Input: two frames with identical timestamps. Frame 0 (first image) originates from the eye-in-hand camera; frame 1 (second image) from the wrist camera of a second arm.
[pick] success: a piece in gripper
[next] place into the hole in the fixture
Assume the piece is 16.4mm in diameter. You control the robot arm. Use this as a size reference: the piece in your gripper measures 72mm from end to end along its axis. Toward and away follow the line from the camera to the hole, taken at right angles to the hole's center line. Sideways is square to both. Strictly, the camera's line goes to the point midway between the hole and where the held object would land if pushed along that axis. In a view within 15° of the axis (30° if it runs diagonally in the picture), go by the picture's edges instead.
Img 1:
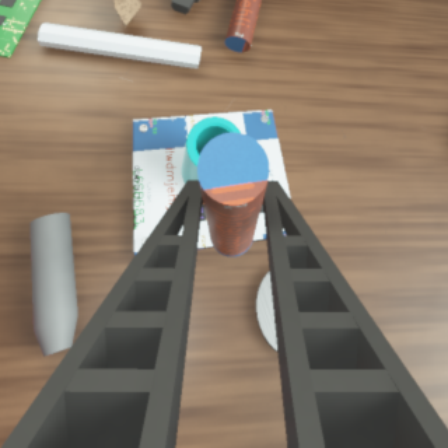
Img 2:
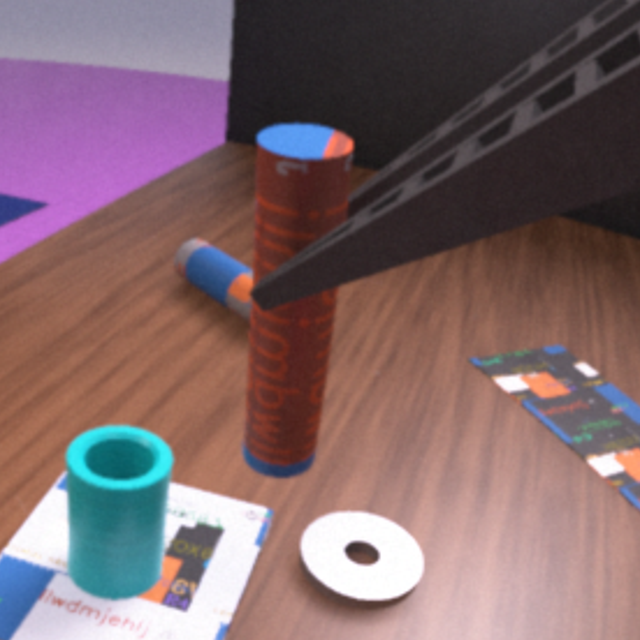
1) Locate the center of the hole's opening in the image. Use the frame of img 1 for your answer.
(215, 143)
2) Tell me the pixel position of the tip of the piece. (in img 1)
(231, 231)
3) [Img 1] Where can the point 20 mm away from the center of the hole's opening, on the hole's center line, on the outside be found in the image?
(221, 125)
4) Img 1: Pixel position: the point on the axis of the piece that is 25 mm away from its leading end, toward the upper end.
(232, 215)
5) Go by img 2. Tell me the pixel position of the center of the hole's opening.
(119, 455)
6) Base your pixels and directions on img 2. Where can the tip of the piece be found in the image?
(278, 452)
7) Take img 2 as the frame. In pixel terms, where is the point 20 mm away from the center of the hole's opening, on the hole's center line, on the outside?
(122, 385)
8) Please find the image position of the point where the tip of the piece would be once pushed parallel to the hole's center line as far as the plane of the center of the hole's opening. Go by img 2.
(270, 495)
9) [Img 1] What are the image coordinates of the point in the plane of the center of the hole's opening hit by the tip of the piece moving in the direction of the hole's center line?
(226, 238)
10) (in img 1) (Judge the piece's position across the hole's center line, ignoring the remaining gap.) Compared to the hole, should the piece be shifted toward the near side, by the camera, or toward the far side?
Toward the far side, 31.6 mm.
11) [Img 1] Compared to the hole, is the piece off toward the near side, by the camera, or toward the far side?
Toward the near side, 31.6 mm.
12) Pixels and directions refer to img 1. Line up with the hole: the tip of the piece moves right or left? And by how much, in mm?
20.8 mm left
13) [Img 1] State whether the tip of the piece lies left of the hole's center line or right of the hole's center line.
Right
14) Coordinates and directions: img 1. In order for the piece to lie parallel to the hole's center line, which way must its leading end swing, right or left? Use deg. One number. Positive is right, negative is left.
-8
